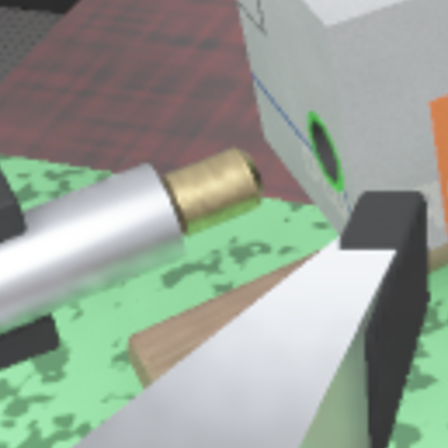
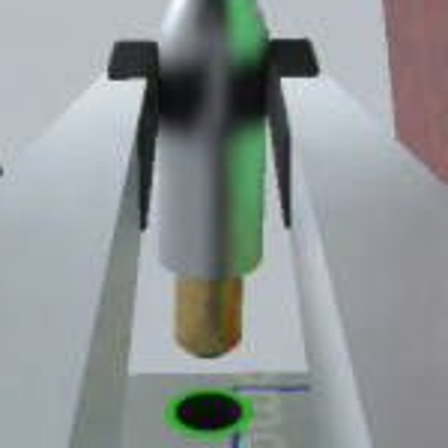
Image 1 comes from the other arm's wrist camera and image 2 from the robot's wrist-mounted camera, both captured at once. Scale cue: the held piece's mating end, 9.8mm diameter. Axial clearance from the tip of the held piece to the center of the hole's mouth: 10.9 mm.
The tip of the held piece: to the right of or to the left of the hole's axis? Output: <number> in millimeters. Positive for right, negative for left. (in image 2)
-0.1
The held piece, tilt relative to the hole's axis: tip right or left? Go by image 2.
Left
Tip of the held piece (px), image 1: (255, 174)
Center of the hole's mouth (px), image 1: (325, 152)
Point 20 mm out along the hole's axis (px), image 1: (199, 198)
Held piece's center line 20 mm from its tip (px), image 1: (126, 226)
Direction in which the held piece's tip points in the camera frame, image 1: [0.86, -0.36, 0.37]
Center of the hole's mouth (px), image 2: (209, 411)
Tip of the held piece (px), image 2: (207, 346)
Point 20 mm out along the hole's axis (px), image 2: (206, 285)
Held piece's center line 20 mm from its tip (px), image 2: (210, 216)
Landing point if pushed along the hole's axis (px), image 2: (208, 414)
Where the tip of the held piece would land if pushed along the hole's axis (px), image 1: (323, 149)
